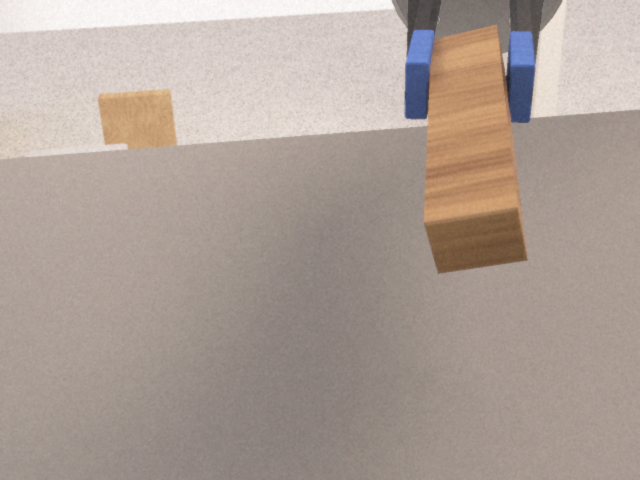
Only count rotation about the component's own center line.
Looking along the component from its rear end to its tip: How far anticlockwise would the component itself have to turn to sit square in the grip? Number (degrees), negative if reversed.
14
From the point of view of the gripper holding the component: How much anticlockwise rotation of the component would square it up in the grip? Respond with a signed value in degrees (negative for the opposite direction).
14
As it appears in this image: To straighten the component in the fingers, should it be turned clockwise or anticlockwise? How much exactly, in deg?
clockwise, 14°
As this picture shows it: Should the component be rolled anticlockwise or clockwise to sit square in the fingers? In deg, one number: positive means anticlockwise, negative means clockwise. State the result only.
-14
